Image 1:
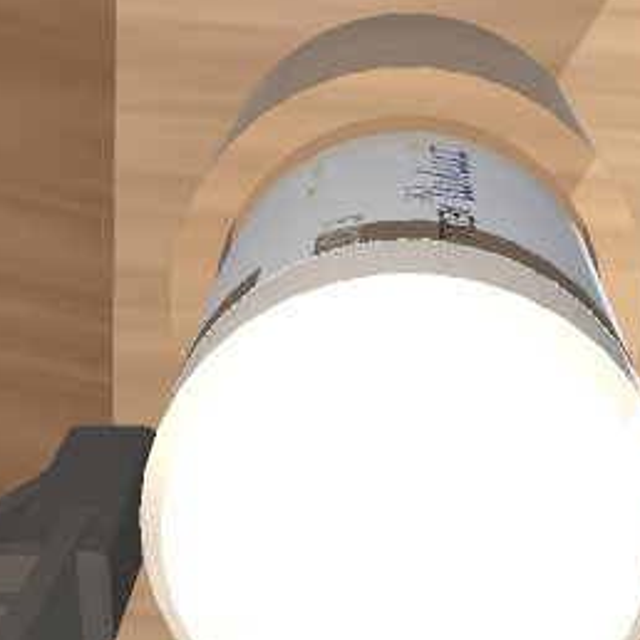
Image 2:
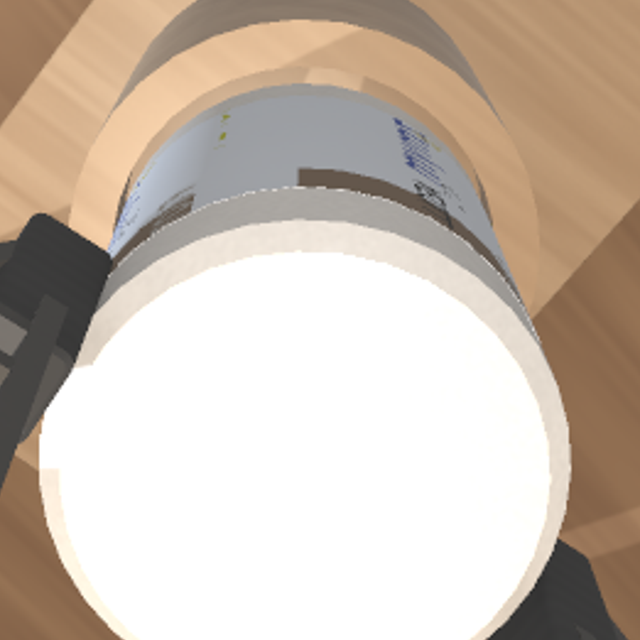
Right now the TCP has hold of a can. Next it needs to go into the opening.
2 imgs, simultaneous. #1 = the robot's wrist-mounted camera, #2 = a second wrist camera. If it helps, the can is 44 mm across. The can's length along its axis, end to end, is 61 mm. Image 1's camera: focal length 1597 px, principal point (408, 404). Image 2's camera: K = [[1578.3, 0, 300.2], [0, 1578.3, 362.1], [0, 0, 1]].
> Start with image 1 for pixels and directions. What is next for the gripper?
It's lined up and straight, so push it straight in.
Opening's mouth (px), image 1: (408, 307)
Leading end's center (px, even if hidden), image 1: (408, 315)
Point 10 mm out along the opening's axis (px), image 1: (408, 333)
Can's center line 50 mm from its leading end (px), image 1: (408, 487)
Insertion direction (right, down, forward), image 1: [0.00, -0.35, 0.94]
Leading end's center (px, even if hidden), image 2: (303, 266)
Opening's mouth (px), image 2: (303, 258)
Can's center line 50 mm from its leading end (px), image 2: (304, 433)
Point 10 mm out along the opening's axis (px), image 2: (303, 283)
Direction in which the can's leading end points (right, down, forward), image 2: [0.00, -0.35, 0.94]
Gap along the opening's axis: 0.33 cm
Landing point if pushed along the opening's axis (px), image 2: (303, 258)
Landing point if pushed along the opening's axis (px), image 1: (408, 307)
